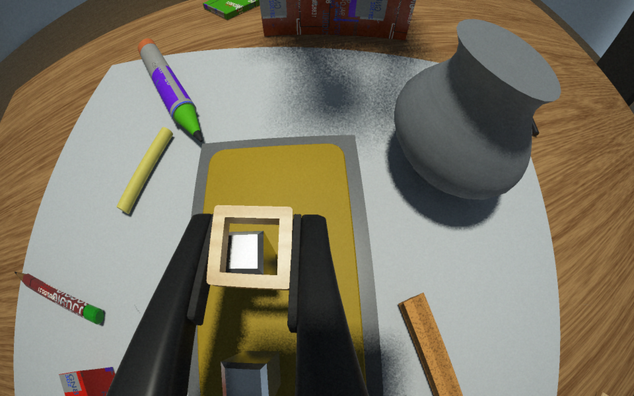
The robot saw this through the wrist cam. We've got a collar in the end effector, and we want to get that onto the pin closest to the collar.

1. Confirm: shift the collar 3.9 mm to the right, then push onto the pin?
No. That move goes the wrong way. Tilt the collar's rear end 2.1° to the left, pivoting on its leading end. Roll it 3.3° anticlockwise, as seen from its rear end. Shift the collar 3.9 mm to the left. Then push it straight on.
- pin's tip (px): (240, 251)
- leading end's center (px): (253, 249)
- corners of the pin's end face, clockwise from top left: (224, 235), (257, 234), (257, 268), (223, 268)
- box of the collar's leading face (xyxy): [213, 212, 293, 290]
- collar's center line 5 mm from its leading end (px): (249, 245)
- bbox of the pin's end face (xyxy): [223, 234, 257, 268]
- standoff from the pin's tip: 2.1 mm
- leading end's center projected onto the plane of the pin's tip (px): (254, 251)
